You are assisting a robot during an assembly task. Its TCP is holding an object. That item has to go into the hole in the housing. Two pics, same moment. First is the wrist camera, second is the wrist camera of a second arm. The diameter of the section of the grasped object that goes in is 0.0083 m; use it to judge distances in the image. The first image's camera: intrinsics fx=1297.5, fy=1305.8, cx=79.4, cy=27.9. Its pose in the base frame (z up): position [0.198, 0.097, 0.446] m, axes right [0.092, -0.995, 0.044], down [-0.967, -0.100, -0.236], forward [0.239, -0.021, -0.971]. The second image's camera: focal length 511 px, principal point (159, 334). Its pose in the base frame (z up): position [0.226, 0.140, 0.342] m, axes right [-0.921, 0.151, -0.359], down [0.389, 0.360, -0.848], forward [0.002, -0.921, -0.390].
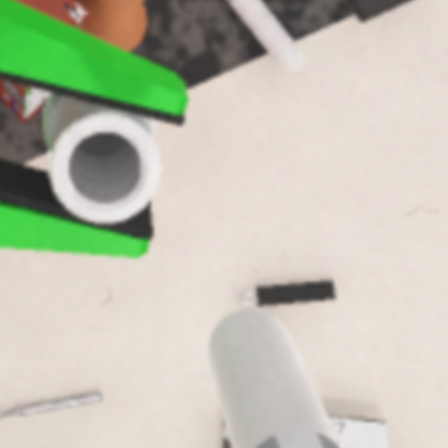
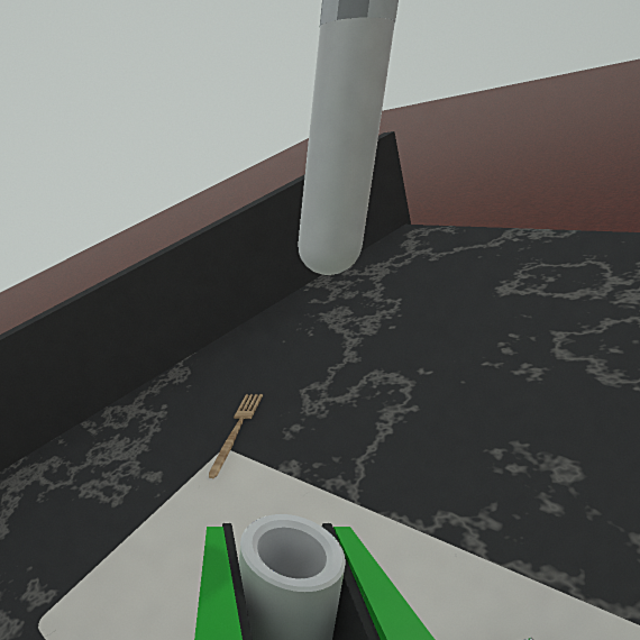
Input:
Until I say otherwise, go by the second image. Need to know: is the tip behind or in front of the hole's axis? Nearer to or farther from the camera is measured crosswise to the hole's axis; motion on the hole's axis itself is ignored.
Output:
behind

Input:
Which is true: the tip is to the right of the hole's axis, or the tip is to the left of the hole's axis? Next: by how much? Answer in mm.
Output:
0.1 mm right
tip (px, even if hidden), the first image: (244, 336)
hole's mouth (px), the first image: (105, 169)
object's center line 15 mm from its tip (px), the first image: (267, 399)
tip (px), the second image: (326, 273)
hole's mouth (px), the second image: (291, 547)
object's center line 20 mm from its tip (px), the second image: (345, 117)
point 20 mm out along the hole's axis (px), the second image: (307, 420)
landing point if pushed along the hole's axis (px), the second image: (300, 479)
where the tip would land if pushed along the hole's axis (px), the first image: (208, 235)
